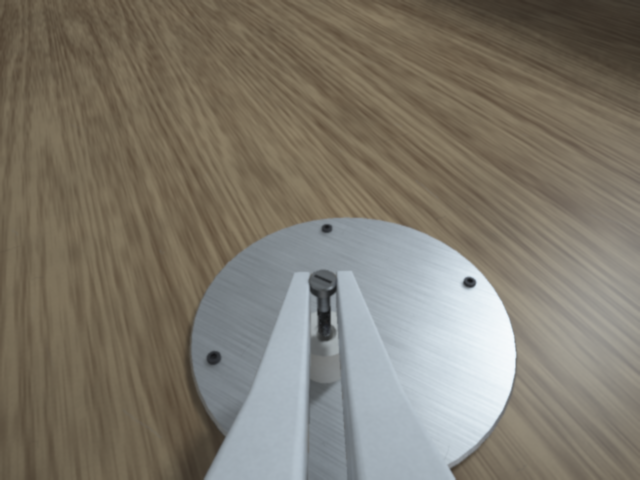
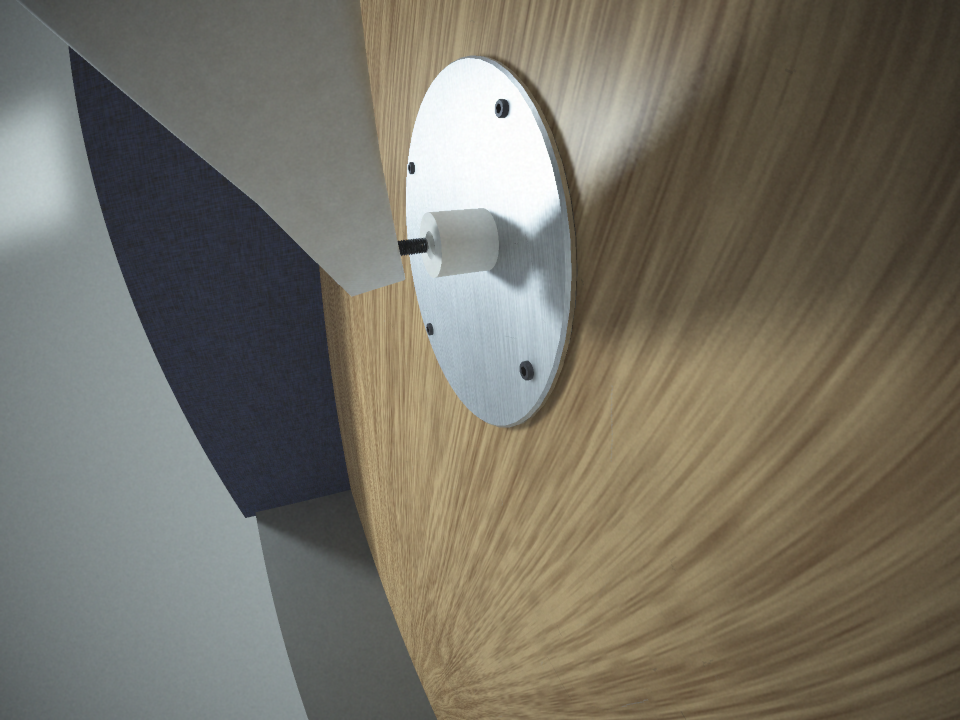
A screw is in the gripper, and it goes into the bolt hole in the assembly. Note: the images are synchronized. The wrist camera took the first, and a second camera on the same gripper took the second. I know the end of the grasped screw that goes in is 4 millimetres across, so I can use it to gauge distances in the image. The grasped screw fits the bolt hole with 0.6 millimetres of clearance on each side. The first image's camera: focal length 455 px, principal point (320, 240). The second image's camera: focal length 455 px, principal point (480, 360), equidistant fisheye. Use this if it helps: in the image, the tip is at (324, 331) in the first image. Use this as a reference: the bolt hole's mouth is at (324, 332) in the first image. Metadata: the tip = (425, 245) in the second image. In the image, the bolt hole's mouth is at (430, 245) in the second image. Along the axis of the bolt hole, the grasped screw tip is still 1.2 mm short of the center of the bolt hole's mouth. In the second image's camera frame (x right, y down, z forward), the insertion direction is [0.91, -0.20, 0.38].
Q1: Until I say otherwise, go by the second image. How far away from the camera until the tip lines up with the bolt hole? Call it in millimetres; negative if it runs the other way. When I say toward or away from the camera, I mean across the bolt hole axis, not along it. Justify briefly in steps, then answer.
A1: The second image: tip at (425, 245), bolt hole at (430, 245)
The first image: tip at (324, 331), bolt hole at (324, 332)
Let g be the gap along the axis, d the offset away from the second image's camera, and s the offset downward in the second image
s ≈ -0.2 mm
In the second image it looks 1.0 mm out along the axis: 0.95 g + 0.31 d = 1.0
In the first image it looks 0.0 mm across the axis (right is positive): 0.53 d - 0.85 s = 0.0
Solving: g = 1.2 mm, d = -0.3 mm
Final answer: 0.3
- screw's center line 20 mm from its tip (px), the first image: (323, 286)
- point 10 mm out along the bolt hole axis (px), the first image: (324, 311)
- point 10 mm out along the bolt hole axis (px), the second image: (390, 250)
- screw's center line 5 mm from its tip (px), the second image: (406, 247)
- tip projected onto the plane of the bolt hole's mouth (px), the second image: (430, 244)
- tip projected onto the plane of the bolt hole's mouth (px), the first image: (324, 333)
